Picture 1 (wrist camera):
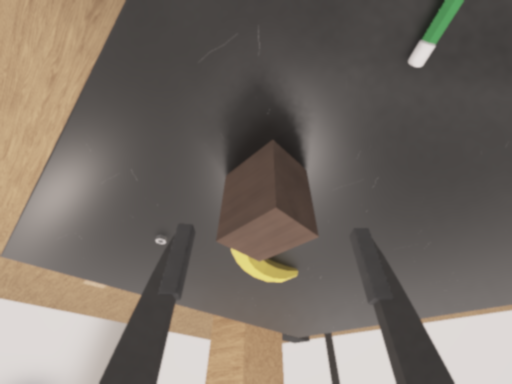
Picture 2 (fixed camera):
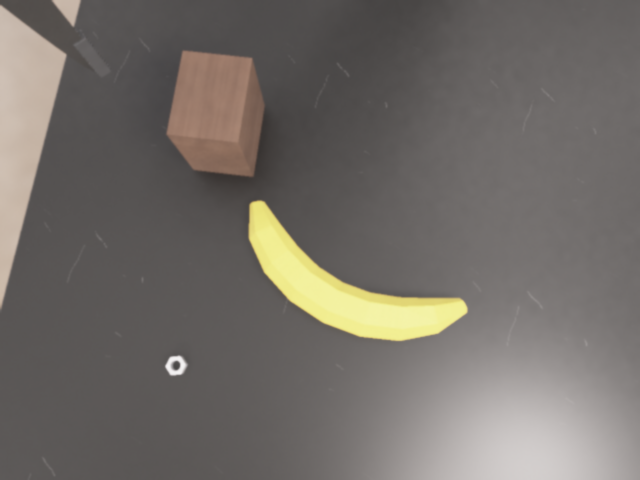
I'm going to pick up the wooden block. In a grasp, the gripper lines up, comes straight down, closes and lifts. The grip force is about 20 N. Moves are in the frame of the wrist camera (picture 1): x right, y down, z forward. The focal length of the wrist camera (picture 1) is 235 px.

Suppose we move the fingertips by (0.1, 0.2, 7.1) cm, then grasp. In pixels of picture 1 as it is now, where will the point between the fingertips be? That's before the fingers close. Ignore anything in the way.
(267, 219)

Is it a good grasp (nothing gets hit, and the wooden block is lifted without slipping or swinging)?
Yes.
